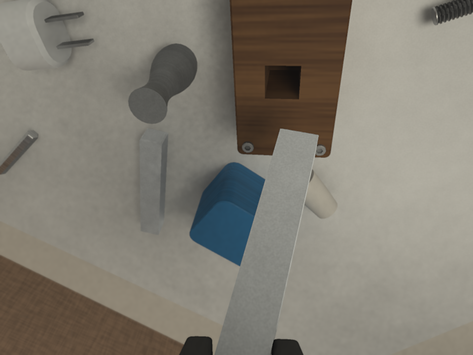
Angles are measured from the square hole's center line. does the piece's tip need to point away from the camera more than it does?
yes

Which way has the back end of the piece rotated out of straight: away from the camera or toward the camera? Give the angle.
Away from the camera, 20°

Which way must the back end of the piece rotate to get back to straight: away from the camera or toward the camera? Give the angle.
Toward the camera, 20°

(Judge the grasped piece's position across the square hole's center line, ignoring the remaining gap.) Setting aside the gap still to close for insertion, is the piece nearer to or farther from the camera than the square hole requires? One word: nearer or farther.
farther

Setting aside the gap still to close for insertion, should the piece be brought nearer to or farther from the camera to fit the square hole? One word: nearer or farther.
nearer

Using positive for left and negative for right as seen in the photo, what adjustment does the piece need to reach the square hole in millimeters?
+7.4 mm

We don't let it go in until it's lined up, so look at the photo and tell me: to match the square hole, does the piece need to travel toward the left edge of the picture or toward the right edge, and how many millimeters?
Toward the left edge, 7.4 mm

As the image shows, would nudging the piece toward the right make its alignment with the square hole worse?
Yes

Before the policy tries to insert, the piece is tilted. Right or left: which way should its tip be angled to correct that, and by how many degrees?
Left, 10 degrees

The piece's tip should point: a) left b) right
a

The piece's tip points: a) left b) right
b
